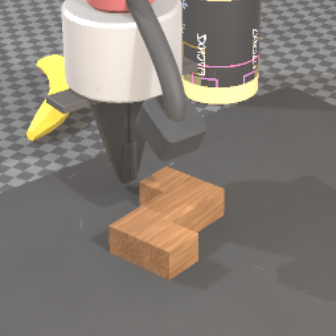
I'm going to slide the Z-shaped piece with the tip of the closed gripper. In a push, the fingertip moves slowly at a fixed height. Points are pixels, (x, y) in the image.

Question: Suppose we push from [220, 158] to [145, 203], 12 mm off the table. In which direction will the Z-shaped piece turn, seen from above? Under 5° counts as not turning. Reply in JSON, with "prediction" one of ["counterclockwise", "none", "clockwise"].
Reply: {"prediction": "counterclockwise"}
